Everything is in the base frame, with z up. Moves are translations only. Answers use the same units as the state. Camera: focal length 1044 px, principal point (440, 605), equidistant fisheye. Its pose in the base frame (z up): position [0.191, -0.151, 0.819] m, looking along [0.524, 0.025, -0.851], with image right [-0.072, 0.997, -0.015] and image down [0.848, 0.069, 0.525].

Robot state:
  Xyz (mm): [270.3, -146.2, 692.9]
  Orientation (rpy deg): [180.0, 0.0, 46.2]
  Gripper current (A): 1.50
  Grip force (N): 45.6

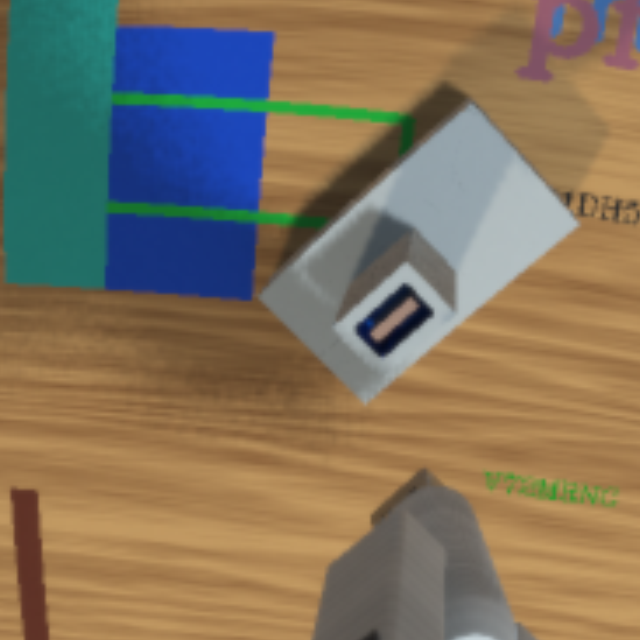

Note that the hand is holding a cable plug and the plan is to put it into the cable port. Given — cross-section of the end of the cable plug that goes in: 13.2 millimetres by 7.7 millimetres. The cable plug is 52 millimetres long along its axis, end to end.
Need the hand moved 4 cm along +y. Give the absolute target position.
[270.3, -106.2, 692.9]
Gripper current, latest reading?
1.50 A
